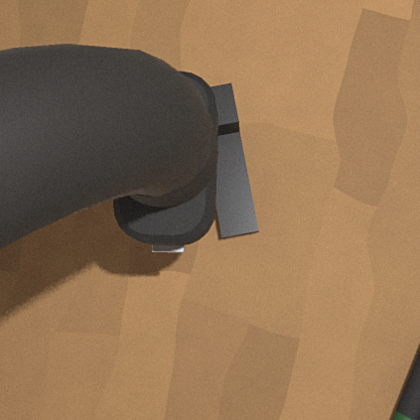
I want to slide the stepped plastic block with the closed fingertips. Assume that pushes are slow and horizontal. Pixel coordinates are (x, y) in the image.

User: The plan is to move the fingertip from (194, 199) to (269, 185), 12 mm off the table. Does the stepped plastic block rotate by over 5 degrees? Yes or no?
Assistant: Yes

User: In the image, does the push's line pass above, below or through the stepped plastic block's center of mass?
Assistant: Below it

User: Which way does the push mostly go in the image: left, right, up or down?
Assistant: right
